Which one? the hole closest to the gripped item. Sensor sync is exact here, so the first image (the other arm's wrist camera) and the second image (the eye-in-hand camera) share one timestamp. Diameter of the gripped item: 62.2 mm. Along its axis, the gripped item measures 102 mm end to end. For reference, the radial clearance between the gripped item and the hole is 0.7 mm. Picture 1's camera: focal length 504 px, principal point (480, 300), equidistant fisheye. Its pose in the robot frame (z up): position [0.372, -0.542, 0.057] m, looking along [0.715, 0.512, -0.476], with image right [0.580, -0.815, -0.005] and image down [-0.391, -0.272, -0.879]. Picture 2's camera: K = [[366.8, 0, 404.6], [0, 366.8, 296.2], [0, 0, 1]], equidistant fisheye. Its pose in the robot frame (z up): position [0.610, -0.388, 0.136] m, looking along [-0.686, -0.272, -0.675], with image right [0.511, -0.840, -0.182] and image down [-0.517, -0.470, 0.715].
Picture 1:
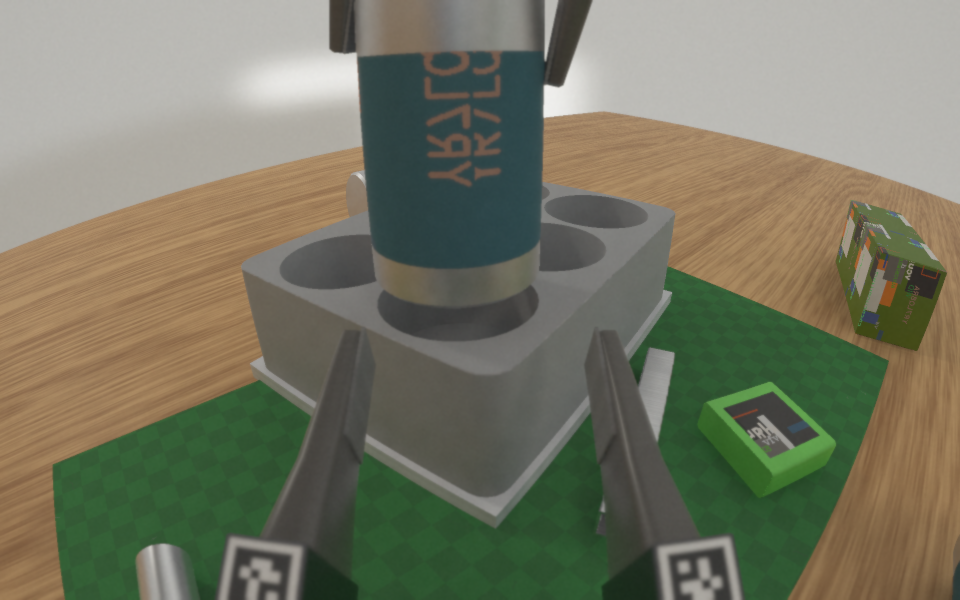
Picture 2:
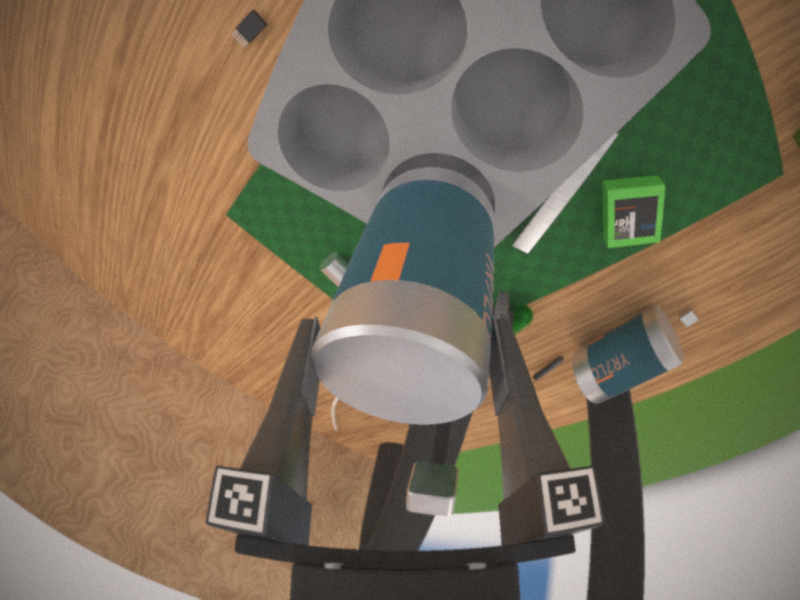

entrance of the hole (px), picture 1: (457, 297)
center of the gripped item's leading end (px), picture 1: (457, 271)
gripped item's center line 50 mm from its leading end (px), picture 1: (452, 140)
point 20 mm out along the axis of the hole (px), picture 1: (456, 250)
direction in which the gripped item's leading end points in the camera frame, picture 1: [0.01, 0.88, 0.48]
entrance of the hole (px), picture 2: (437, 205)
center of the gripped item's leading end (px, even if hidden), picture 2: (435, 218)
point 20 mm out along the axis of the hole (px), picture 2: (433, 225)
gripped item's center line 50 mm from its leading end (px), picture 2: (420, 283)
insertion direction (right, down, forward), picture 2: [0.18, -0.72, 0.67]
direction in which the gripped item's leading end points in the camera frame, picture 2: [0.19, -0.71, 0.67]
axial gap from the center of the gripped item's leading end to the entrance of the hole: 12 mm
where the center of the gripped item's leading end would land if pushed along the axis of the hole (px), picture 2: (437, 206)
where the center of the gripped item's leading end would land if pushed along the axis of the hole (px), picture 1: (457, 298)
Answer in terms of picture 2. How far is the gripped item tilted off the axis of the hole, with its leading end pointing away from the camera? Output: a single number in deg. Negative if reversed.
0
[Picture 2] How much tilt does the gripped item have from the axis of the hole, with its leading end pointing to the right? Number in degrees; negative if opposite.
0
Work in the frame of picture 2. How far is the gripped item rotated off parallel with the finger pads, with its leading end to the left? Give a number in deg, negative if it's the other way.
-11
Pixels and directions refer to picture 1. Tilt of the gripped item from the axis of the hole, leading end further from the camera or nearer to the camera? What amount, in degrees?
0 degrees
